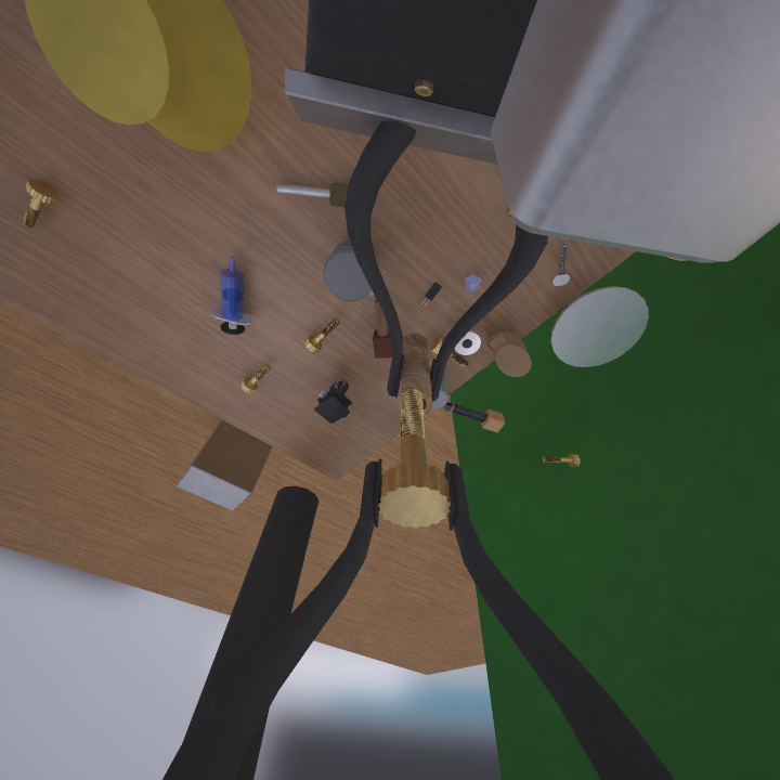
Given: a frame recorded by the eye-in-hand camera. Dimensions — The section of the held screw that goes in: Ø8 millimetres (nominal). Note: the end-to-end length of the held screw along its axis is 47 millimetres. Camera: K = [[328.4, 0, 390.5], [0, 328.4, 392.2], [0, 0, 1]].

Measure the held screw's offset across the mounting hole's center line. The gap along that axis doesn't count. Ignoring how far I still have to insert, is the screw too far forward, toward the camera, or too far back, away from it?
It's too far forward.
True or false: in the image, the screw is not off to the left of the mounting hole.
False
